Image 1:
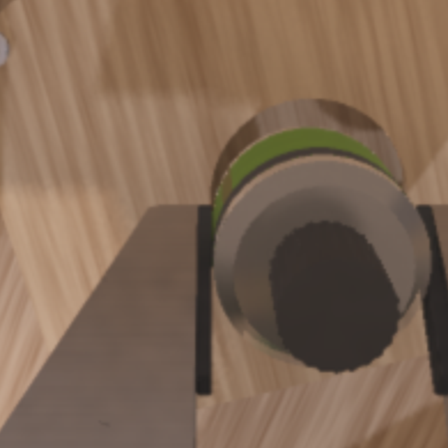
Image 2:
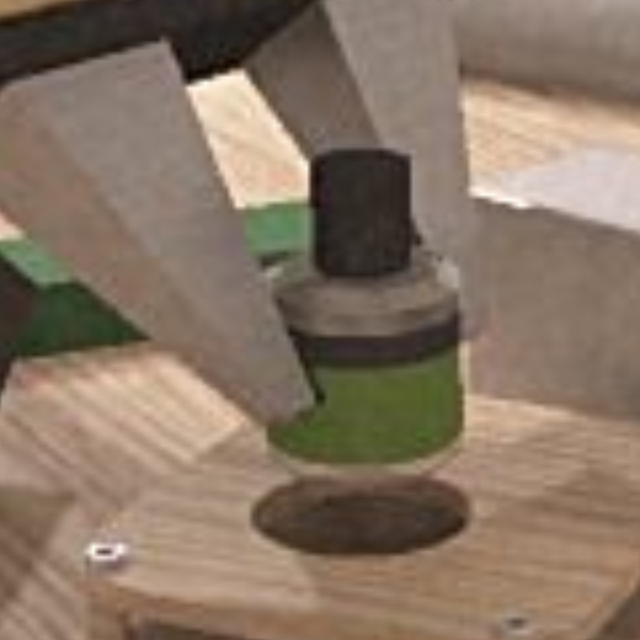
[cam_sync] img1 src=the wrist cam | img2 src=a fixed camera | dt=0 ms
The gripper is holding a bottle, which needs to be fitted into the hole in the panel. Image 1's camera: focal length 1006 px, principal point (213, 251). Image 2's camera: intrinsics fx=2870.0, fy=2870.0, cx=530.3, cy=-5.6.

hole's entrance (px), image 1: (308, 196)
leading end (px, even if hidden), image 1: (304, 213)
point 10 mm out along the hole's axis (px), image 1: (316, 217)
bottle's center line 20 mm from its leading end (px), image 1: (320, 263)
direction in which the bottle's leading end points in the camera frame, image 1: [0.00, -0.30, 0.95]
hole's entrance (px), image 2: (362, 512)
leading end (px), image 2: (364, 458)
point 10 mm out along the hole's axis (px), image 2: (361, 430)
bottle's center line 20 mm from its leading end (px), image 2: (362, 292)
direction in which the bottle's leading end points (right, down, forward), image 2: [0.00, 0.97, 0.22]
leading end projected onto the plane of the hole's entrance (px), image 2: (365, 508)
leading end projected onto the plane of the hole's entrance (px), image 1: (299, 200)
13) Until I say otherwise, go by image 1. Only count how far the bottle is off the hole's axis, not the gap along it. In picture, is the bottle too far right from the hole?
No
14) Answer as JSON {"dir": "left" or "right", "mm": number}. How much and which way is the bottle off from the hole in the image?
{"dir": "left", "mm": 1}
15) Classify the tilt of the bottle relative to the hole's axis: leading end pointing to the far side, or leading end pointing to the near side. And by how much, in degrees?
0.0 deg
